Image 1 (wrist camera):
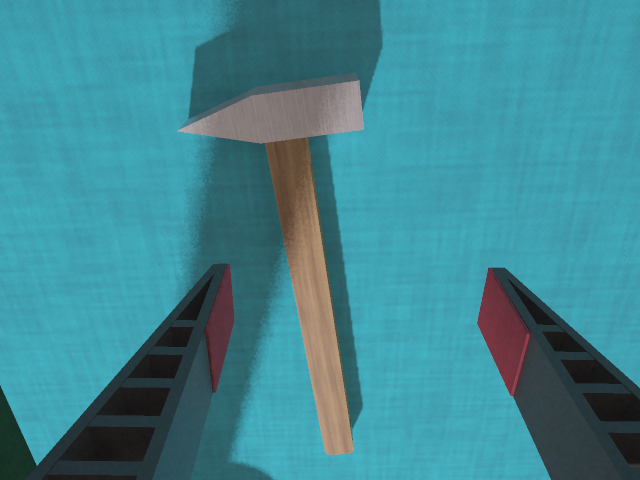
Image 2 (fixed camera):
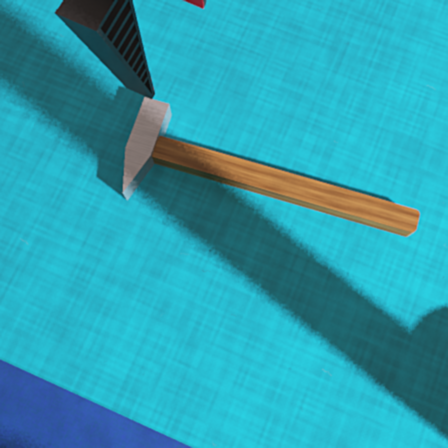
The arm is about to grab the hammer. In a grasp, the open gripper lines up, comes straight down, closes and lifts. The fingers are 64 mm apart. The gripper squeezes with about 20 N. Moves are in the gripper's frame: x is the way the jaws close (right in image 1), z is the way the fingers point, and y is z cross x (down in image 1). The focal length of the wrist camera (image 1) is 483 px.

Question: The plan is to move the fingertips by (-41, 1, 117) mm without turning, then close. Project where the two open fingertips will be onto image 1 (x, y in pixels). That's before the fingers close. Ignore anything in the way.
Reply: (185, 154) and (321, 156)

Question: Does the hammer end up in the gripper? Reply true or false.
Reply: true
